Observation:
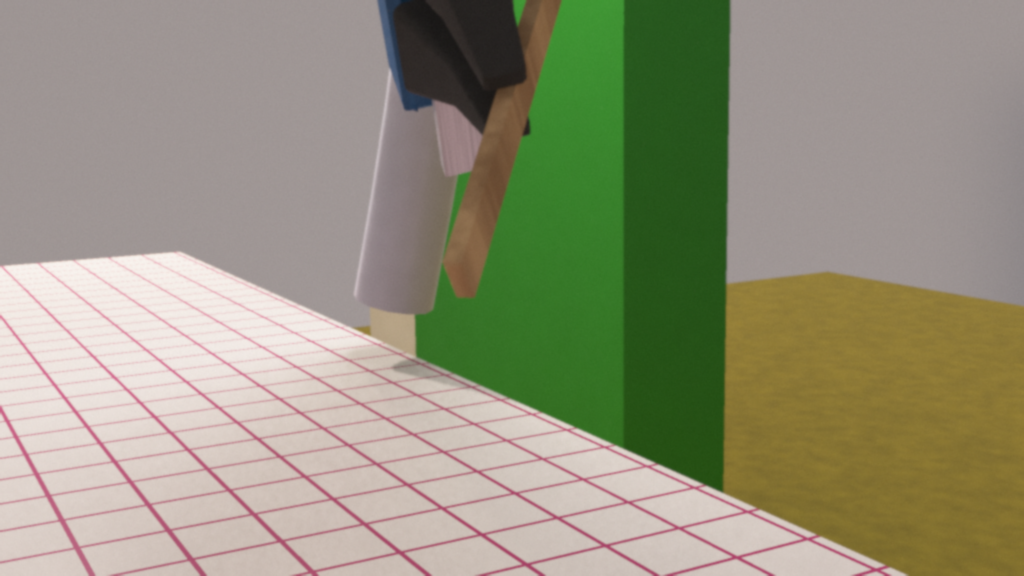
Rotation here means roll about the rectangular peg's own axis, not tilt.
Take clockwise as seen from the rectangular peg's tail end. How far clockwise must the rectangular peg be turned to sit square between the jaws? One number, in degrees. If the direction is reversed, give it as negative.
-8.2
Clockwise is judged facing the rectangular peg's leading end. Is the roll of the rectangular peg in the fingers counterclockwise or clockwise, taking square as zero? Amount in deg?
8.2° counterclockwise
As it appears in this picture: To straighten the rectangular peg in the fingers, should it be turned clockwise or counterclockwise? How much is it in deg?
8.2° clockwise
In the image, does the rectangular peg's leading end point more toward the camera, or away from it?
toward
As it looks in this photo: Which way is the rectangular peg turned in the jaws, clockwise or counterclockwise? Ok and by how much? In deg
8.2° counterclockwise
